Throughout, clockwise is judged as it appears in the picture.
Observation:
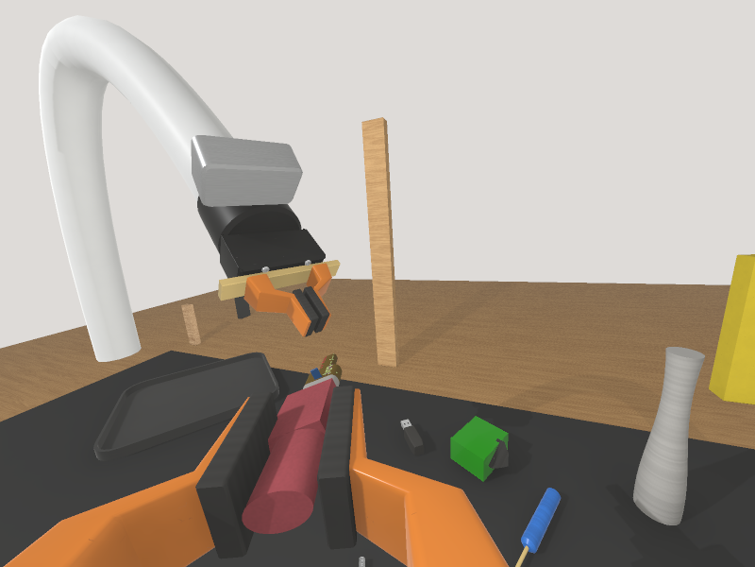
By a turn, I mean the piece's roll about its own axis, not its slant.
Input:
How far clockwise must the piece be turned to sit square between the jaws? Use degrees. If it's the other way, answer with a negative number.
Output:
19.6
